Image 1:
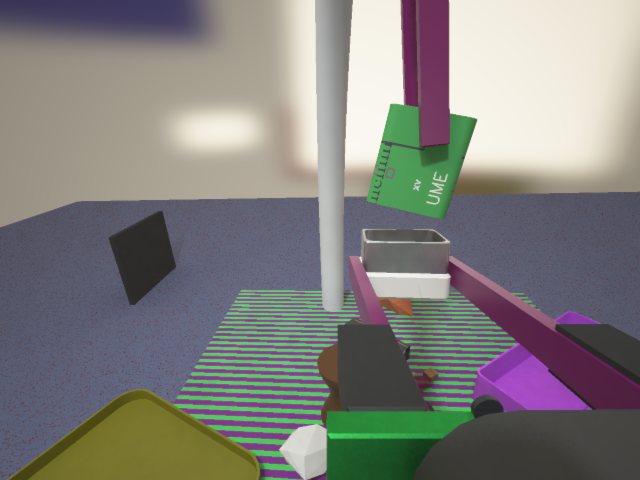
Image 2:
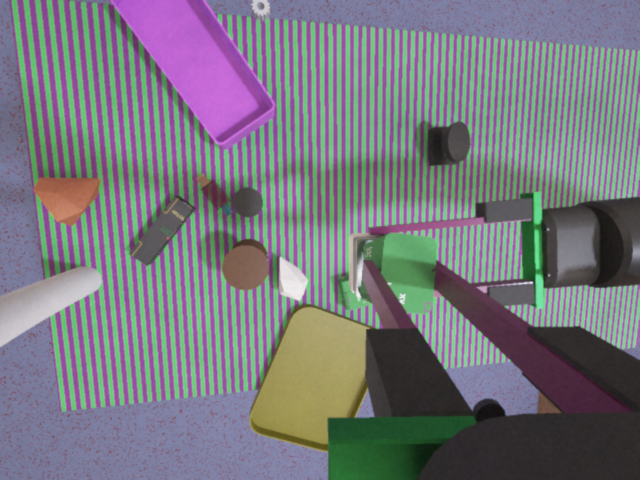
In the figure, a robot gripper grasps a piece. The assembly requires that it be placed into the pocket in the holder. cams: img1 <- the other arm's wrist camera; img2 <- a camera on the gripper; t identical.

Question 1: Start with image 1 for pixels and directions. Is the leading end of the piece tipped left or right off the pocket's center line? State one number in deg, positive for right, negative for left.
-12.2
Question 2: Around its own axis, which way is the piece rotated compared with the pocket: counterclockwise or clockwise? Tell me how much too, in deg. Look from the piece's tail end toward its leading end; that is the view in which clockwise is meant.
7.9 deg clockwise
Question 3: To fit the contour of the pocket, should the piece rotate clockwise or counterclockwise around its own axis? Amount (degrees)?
7.9 deg counterclockwise
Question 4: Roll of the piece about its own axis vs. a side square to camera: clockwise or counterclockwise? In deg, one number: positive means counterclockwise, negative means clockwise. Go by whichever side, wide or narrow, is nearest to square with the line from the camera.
4.2
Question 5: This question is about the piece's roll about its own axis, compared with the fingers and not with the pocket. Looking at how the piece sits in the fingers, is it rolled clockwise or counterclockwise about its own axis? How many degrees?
7.2 deg clockwise
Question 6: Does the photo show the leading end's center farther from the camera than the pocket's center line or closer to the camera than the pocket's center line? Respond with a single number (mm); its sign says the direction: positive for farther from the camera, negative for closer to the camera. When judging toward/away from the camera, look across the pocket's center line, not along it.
-0.1
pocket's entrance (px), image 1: (402, 235)
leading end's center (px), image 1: (404, 206)
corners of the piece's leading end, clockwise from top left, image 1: (369, 194), (438, 210), (446, 220), (365, 201)
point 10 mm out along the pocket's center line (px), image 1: (403, 217)
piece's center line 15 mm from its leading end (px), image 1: (412, 178)
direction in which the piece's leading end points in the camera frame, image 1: [-0.19, 0.93, 0.31]
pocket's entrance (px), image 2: (378, 268)
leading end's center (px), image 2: (383, 272)
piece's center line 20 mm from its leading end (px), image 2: (392, 272)
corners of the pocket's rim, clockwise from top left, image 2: (357, 240), (398, 239), (397, 295), (357, 296)
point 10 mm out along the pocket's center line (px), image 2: (381, 271)
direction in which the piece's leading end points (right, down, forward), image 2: [-0.07, 0.10, 0.99]
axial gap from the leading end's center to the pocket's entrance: 16.2 mm
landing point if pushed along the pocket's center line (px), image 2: (378, 268)
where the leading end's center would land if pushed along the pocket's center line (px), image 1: (402, 235)
